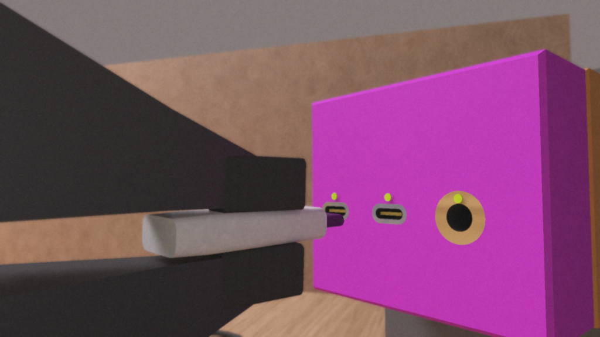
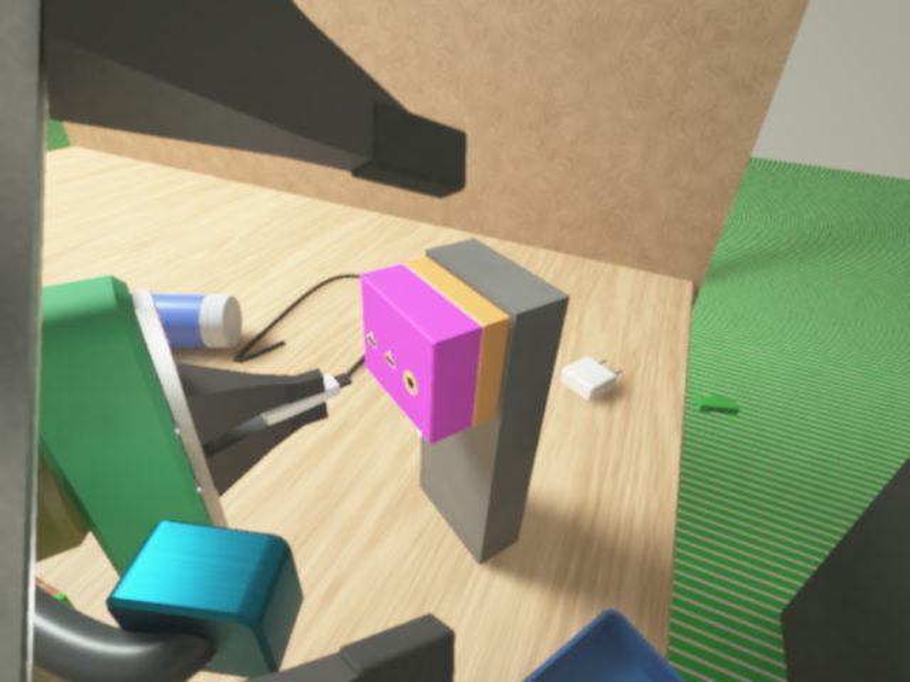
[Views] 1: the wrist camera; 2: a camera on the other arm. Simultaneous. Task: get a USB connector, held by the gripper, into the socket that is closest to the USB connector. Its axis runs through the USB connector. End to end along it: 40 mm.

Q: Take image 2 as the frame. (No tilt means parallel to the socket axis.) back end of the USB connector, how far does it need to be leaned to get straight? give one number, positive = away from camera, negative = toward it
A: +4°

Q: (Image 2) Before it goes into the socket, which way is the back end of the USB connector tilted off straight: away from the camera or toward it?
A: The back end is tilted 4° toward the camera.

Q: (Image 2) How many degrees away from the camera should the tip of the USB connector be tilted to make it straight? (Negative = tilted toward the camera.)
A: -4°

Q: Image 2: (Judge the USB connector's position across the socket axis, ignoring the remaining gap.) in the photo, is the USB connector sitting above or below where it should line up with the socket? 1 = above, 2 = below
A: 2

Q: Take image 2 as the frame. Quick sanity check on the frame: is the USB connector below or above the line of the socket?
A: Below

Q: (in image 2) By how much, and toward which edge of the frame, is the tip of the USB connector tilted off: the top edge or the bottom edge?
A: 4° toward the top edge

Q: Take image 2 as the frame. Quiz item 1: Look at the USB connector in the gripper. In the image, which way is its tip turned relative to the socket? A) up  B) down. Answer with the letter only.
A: A

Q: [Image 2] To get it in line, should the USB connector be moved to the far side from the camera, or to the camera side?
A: To the far side from the camera, 1 mm.
